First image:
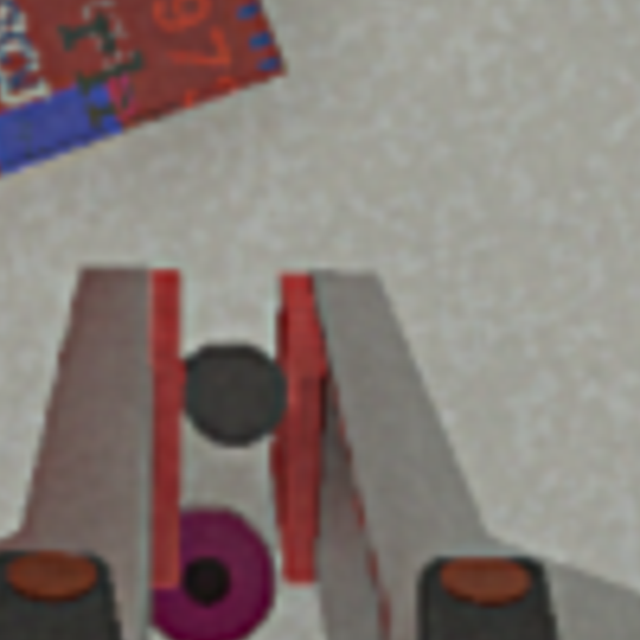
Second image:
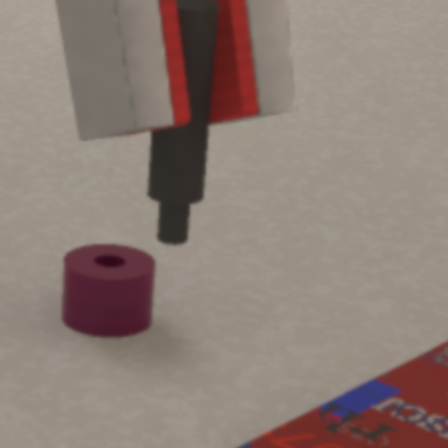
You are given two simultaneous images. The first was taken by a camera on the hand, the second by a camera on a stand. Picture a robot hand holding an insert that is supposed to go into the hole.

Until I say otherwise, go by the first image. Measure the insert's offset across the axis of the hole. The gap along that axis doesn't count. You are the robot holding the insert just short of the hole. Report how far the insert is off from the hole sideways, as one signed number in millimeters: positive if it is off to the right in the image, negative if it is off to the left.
+0.6 mm

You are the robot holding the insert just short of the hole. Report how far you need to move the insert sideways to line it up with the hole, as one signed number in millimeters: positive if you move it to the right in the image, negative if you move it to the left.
-0.6 mm

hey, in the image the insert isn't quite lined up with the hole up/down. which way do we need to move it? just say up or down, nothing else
down

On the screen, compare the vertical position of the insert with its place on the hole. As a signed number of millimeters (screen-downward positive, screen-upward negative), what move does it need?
+18.3 mm

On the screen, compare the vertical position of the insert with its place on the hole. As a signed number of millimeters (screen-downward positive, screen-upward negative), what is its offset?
-18.3 mm
